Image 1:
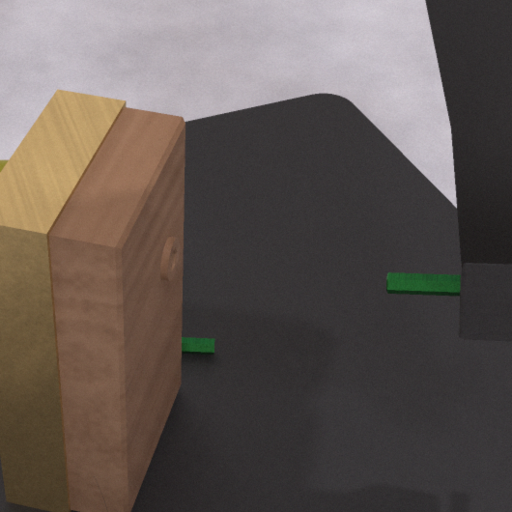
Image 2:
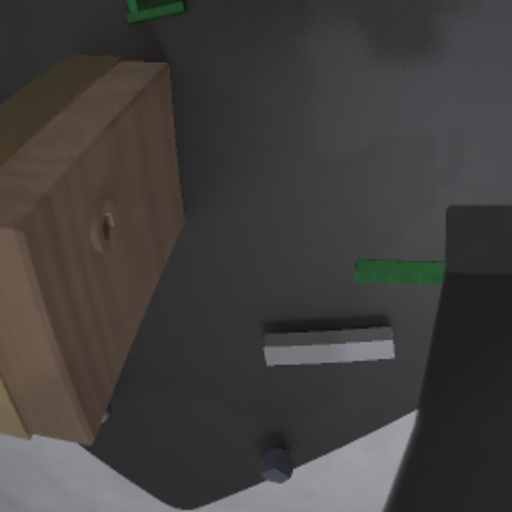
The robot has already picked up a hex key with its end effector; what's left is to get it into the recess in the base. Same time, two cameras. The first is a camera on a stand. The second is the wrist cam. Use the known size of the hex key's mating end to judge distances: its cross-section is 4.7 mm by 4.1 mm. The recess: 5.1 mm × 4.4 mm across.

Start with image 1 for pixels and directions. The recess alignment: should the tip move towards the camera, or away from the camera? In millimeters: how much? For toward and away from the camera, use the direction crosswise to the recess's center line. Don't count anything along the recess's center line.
6.0 mm away
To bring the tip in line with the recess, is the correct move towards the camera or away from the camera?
Away
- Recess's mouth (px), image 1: x=173, y=259
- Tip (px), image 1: x=387, y=283
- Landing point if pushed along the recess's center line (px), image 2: x=98, y=254
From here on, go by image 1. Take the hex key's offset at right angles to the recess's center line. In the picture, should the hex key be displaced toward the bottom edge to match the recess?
Yes
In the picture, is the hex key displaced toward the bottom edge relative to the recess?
No
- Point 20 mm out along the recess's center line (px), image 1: x=257, y=275
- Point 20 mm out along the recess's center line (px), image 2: x=202, y=234
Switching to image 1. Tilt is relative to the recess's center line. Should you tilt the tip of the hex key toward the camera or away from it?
toward
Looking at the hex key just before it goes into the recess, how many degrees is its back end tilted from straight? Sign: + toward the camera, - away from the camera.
+3°
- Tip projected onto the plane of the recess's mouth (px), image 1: x=171, y=243
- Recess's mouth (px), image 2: x=108, y=226
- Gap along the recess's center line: 49.8 mm
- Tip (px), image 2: x=356, y=270
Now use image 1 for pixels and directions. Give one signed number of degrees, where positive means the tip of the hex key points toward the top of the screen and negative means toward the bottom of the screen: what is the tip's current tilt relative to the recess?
-8
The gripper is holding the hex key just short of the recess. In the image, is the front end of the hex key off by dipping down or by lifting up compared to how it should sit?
down
